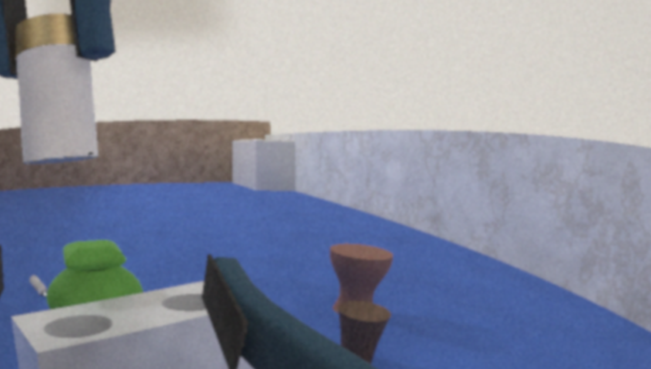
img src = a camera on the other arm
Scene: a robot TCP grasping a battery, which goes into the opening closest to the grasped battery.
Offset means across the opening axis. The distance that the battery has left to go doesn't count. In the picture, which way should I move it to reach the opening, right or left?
right
